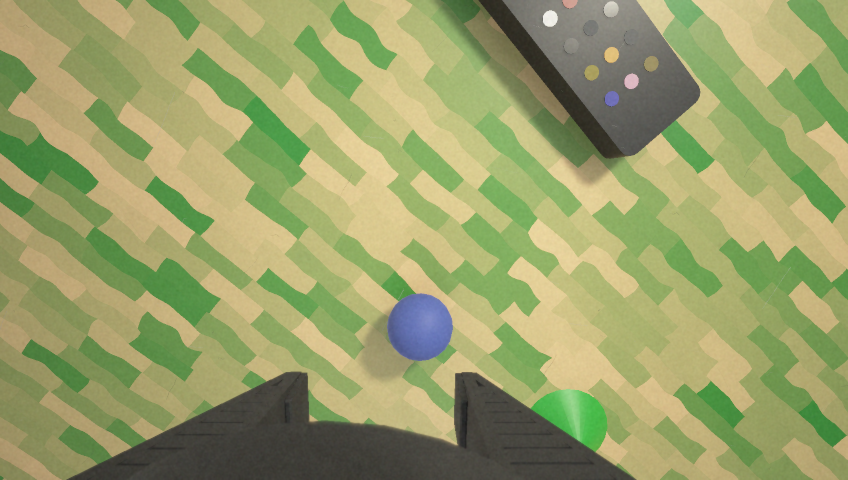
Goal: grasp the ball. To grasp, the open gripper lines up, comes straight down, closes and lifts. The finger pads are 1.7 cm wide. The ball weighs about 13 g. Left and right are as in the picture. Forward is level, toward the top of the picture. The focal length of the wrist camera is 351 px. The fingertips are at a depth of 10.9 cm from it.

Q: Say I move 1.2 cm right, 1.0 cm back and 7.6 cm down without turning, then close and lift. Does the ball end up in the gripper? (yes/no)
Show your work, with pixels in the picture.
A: Open fingertips: [375, 329] and [460, 330]
Their height above the table: 2.0 cm
Way in: clear.
The fingers overlap it by 1.5 cm from their tips.
Width at the pads: 3.3 cm
Once gripped, the pads press on it about 10° from head-on.
Weight: about 13 g
Center of mass: [420, 326], 0.1 cm horizontally from the middle of where it's gripped
The pads can hold that.
Answer: yes

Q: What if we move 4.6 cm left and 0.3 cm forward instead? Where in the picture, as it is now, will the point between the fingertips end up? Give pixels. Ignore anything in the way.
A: [231, 391]

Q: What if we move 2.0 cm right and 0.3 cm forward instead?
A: [447, 387]

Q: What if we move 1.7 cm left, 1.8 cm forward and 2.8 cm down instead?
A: [344, 309]
